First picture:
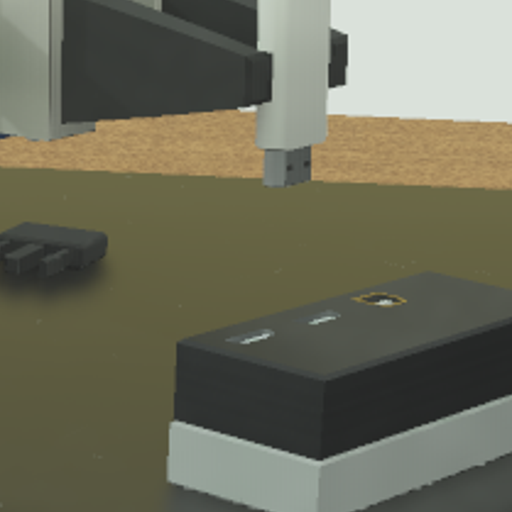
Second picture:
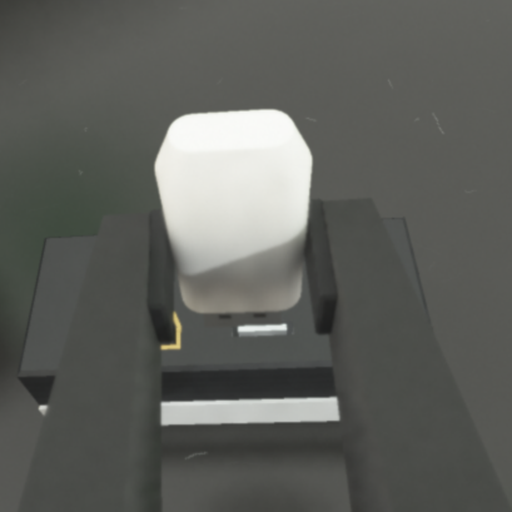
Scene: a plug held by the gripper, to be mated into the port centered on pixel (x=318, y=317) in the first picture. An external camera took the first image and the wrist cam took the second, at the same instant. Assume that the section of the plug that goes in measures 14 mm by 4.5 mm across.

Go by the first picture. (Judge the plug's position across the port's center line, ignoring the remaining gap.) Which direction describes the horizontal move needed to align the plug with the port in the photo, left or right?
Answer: Right

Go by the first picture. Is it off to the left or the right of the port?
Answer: left

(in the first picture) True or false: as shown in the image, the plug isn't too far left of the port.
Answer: False

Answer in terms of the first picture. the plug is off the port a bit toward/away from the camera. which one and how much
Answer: away, 11 mm

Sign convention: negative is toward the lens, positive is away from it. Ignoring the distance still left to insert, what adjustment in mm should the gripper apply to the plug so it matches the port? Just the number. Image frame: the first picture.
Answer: -11

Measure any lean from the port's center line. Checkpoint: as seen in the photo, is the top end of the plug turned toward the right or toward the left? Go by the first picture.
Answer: left

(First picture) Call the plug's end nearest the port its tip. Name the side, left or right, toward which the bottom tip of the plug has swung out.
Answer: right
